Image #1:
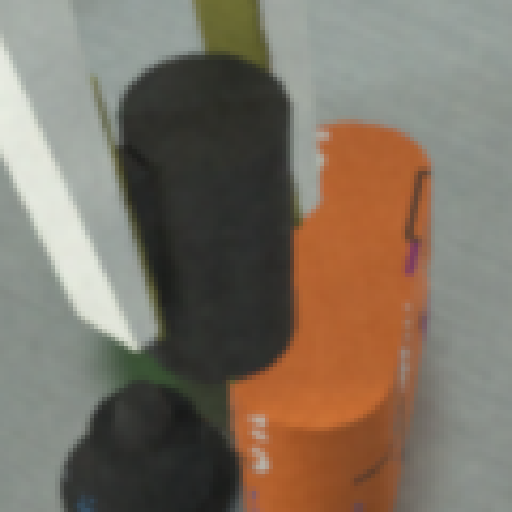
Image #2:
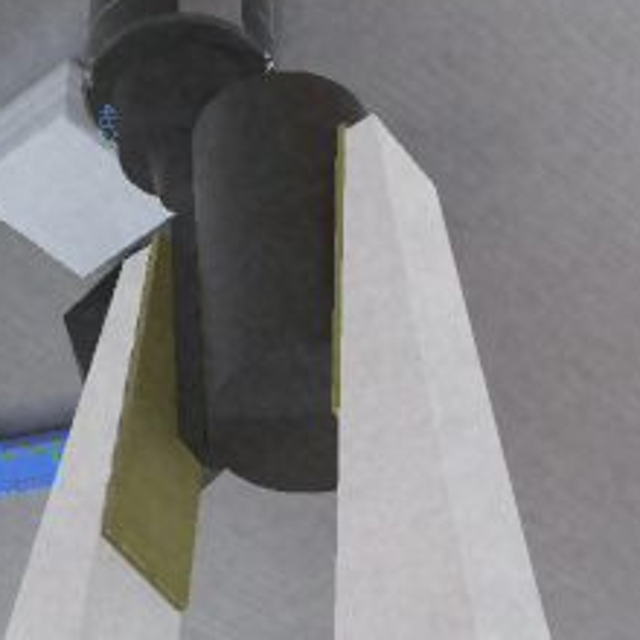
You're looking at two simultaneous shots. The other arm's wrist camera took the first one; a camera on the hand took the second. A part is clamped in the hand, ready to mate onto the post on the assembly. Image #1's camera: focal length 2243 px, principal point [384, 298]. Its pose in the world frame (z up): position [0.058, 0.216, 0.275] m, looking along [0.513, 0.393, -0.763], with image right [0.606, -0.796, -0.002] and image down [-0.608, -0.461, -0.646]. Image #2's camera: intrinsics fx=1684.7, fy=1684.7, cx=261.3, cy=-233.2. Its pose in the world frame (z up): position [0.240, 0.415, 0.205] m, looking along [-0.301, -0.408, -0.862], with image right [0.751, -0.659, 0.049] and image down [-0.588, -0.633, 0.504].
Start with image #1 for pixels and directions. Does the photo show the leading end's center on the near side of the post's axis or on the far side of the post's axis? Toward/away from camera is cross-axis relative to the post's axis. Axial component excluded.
Far side
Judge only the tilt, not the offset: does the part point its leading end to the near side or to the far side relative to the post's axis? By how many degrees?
1° to the near side
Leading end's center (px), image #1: [218, 325]
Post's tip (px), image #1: [139, 394]
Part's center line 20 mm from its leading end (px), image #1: [210, 198]
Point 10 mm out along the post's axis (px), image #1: [131, 335]
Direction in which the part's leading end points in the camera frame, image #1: [-0.02, 0.66, 0.75]
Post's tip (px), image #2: [181, 198]
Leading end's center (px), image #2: [281, 139]
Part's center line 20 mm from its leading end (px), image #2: [300, 299]
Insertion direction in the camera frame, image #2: [-0.05, -0.50, 0.86]
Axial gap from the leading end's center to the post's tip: 0 mm
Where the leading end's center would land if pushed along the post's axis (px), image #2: [281, 136]
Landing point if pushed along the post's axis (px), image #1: [218, 327]
